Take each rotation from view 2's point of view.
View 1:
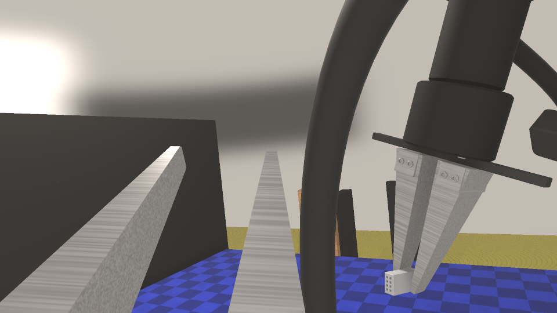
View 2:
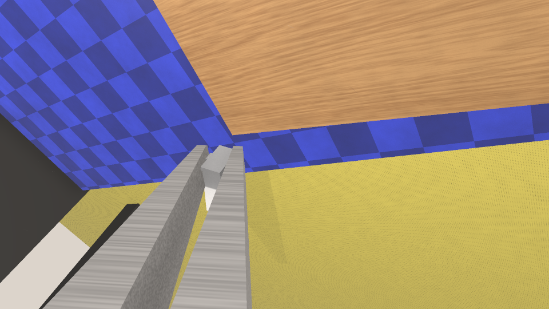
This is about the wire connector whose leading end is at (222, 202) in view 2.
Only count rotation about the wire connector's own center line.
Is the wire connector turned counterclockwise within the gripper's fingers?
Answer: no
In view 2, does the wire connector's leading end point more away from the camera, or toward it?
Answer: away
